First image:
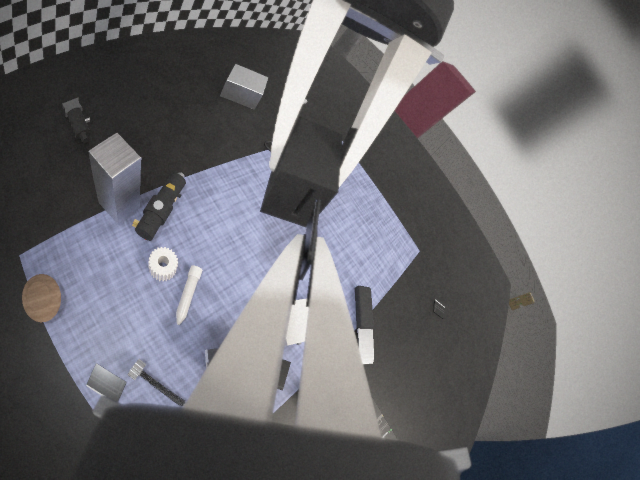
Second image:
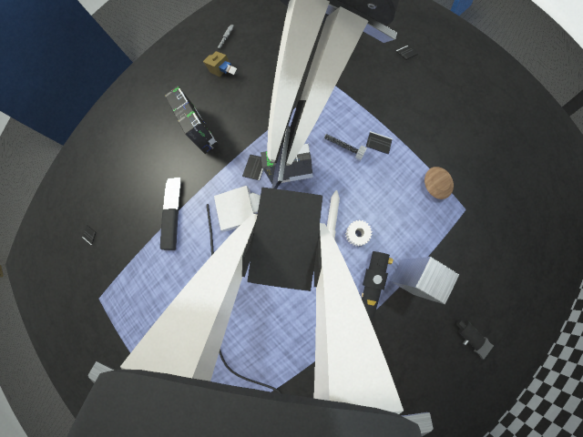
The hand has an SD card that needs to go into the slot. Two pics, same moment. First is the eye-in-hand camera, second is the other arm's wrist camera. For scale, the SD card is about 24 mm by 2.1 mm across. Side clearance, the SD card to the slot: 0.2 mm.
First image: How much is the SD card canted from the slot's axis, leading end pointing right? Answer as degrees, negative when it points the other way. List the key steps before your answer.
Leading end at [313, 213]
30 mm back along its center line: [305, 266]
If it were straight, that would be at [305, 266]
The difference has a component of 0.0 px left
At about 2.21 px/mm, that's 0.0 / 2.21 = 0.0 mm
Its tail end leans asin(0.0 / 30) = 0° that way
=> 0

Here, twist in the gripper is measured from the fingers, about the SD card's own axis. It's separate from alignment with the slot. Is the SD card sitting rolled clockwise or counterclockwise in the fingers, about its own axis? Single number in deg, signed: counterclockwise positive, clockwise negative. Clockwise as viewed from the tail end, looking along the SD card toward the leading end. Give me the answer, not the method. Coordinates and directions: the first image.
-8

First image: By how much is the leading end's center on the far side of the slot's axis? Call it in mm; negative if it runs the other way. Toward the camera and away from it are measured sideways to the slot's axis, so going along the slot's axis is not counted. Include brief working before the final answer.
The first image: leading end at [313, 213], slot at [303, 203]
The second image: leading end at [276, 186], slot at [285, 198]
Let g be the gap along the axis, d the offset away from the first image's camera, and s the offset to the right in the first image
s ≈ 6.0 mm
In the first image it looks 4.2 mm out along the axis: 0.79 g + 0.61 d - 0.02 s = 4.2
In the second image it looks 5.4 mm out along the axis: 0.97 g - 0.22 d + 0.06 s = 5.4
Solving: g = 5.3 mm, d = 0.3 mm
=> +0.3

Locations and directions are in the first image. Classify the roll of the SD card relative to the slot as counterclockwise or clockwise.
Counterclockwise

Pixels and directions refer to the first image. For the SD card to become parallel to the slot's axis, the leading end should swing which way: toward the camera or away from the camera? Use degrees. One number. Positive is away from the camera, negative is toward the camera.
0

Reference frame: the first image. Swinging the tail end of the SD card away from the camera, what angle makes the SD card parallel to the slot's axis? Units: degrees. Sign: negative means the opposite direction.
0
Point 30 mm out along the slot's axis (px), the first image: [294, 254]
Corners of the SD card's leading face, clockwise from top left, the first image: [316, 198], [320, 199], [310, 226], [306, 225]
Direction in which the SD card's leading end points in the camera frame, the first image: [0.11, -0.85, 0.52]
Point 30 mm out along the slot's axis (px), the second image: [292, 148]
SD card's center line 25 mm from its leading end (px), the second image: [282, 145]
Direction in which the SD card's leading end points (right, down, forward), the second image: [-0.14, 0.98, -0.17]
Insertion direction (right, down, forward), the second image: [-0.14, 0.98, -0.17]
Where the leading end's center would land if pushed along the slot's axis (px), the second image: [274, 196]
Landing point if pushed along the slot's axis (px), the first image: [314, 205]

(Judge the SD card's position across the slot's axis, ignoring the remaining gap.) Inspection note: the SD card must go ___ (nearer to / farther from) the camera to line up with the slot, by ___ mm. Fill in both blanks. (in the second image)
Farther from, 1.2 mm
